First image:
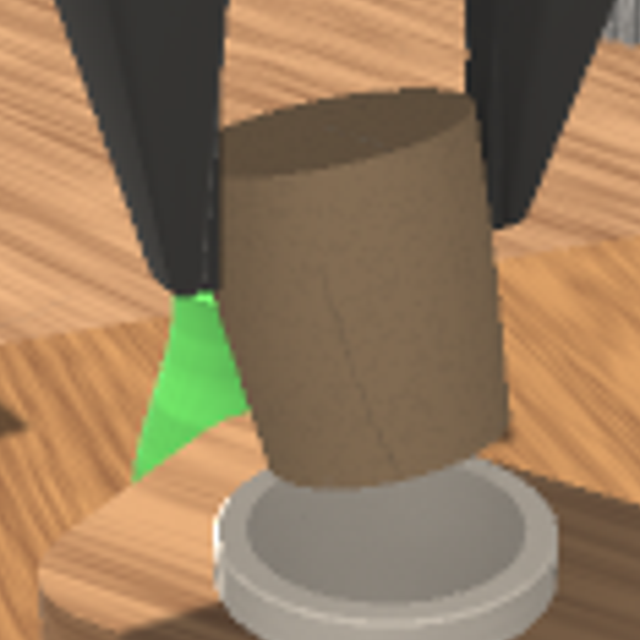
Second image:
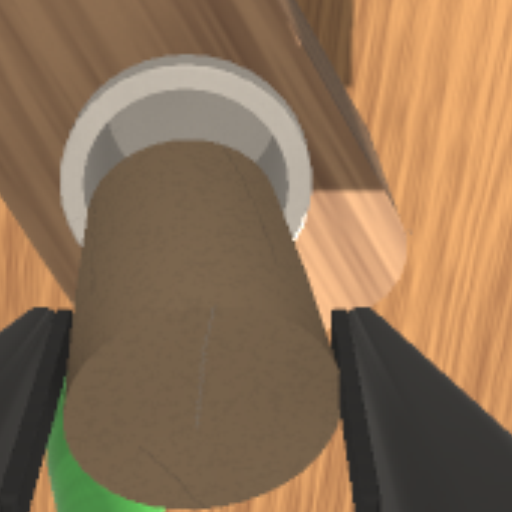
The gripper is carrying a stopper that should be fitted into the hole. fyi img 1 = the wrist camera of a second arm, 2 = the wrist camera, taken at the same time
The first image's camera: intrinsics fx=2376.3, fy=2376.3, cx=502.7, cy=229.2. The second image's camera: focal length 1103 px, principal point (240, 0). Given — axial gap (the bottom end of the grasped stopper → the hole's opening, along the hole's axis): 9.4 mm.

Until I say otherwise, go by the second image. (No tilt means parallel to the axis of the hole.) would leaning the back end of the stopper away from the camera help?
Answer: no
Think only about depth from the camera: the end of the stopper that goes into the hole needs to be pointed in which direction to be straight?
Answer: Away from the camera
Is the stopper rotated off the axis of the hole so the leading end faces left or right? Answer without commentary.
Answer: left
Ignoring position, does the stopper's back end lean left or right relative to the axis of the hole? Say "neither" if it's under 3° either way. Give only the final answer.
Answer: right
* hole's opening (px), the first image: (387, 525)
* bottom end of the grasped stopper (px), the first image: (388, 437)
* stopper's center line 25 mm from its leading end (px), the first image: (335, 177)
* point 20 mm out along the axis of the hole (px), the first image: (390, 334)
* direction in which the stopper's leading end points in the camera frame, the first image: [0.18, 0.94, 0.28]
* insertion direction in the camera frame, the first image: [-0.04, 0.91, 0.41]
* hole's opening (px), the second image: (186, 186)
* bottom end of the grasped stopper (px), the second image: (183, 219)
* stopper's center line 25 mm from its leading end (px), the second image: (201, 379)
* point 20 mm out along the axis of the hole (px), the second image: (179, 261)
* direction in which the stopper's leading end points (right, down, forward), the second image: [-0.12, -0.46, 0.88]
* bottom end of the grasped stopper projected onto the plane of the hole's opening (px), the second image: (186, 186)
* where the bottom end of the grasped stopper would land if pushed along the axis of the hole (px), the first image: (387, 525)
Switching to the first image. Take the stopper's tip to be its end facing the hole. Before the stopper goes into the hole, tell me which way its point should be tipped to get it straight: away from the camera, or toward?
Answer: Away
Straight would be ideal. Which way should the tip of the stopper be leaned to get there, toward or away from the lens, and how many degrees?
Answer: Away from the lens, 8°
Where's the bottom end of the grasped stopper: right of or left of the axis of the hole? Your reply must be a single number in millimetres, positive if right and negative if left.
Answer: 0.0
